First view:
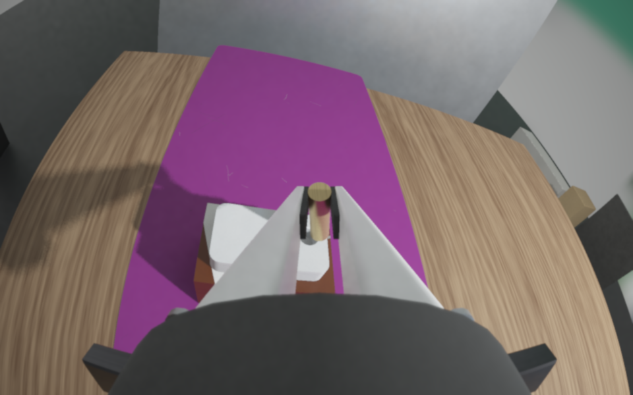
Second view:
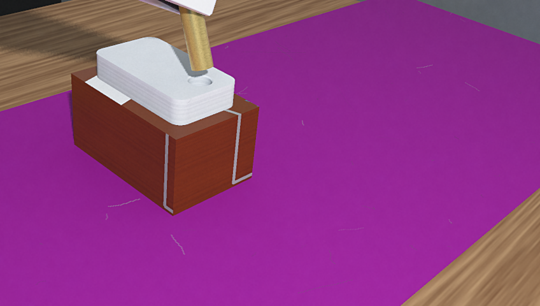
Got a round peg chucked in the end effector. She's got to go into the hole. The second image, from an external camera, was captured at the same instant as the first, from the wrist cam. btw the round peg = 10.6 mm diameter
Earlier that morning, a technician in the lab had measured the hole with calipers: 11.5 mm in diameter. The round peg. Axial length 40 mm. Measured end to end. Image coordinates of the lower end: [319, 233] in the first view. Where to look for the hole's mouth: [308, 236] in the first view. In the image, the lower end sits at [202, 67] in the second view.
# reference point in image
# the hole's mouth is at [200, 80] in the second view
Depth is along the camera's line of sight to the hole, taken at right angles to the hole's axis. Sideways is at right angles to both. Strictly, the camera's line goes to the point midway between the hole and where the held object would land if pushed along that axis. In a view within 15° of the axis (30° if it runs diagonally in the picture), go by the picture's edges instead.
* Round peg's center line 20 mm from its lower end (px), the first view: [319, 214]
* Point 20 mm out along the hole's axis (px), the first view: [318, 217]
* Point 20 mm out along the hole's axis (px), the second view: [202, 41]
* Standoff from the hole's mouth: 8.8 mm
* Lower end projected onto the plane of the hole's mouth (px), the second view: [201, 84]
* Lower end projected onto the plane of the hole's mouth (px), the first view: [315, 240]
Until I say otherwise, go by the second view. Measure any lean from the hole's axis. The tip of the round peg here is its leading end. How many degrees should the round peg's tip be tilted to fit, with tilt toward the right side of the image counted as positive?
-14°
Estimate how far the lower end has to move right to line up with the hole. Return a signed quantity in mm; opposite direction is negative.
-0.8
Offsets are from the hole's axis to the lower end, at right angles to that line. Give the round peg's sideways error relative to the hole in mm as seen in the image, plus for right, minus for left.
+0.8 mm
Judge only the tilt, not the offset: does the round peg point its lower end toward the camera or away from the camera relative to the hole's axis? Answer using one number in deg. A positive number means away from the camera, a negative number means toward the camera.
-11
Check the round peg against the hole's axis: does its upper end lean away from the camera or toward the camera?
Away
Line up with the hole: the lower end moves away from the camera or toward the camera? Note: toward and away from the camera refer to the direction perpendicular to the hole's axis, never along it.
Away
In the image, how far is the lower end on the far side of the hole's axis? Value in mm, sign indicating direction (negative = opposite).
-4.6
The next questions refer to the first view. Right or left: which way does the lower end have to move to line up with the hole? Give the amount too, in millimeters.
4.6 mm left
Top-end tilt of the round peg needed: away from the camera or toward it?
The top end needs tilting 11° away from the camera.
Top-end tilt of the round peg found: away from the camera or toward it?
The top end is tilted 11° toward the camera.
